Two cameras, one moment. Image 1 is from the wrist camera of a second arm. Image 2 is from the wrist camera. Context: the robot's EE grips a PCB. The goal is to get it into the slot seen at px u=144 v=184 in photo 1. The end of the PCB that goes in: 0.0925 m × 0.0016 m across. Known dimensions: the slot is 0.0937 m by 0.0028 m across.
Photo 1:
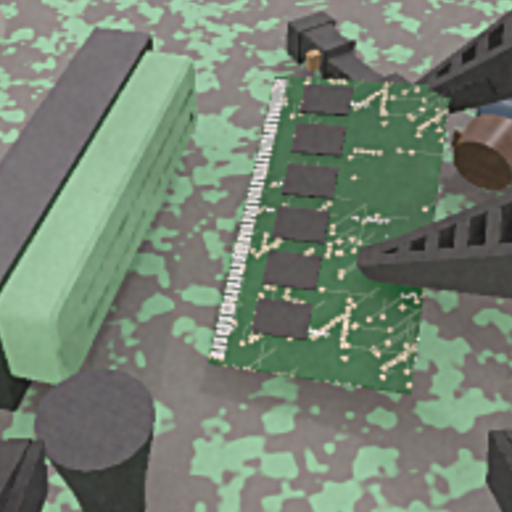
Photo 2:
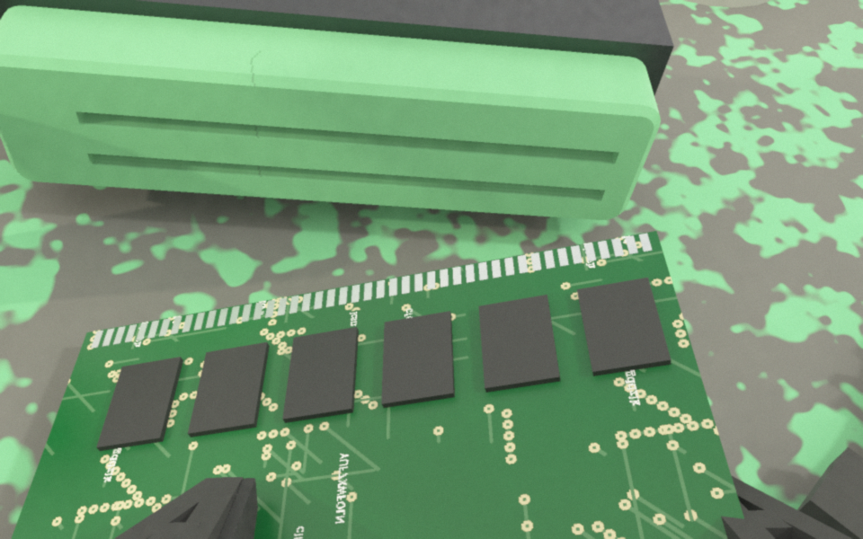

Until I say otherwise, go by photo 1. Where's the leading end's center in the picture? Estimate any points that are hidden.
[244, 209]
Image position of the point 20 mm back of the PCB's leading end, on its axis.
[313, 216]
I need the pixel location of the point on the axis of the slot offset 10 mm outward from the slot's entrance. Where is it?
[177, 189]
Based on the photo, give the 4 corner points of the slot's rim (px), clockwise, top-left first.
[190, 89], [190, 96], [85, 304], [83, 297]
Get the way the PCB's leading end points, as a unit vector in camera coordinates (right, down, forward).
[-0.96, -0.10, 0.27]
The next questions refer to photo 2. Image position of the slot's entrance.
[354, 138]
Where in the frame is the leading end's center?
[356, 287]
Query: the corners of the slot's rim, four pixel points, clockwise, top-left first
[82, 112], [612, 151], [608, 163], [86, 125]
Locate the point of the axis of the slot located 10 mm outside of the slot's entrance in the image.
[351, 178]
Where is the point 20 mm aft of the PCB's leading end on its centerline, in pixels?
[349, 390]
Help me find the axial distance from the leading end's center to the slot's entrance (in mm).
29
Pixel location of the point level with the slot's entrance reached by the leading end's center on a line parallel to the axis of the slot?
[364, 162]
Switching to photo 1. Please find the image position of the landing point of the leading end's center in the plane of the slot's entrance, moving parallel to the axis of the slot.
[147, 193]
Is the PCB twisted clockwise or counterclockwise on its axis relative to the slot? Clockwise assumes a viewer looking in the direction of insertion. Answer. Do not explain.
counterclockwise
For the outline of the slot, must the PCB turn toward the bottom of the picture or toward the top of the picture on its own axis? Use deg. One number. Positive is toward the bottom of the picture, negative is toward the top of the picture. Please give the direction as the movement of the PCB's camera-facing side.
-19.6
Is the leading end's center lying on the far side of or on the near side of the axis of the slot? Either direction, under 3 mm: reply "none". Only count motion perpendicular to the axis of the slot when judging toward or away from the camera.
far side
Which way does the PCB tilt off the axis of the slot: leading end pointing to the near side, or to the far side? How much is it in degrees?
3.4 degrees to the far side
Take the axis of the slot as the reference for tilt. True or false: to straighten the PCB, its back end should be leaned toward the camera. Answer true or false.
false
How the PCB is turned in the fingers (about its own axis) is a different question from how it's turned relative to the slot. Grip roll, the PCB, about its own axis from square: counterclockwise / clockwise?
counterclockwise
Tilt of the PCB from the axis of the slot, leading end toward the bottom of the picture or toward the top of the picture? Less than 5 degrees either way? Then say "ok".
ok
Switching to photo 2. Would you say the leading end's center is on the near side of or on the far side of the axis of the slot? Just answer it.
far side
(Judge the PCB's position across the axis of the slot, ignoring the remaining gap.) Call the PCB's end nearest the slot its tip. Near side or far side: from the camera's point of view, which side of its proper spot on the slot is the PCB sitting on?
Far side
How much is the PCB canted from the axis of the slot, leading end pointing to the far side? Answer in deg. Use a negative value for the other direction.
4.7
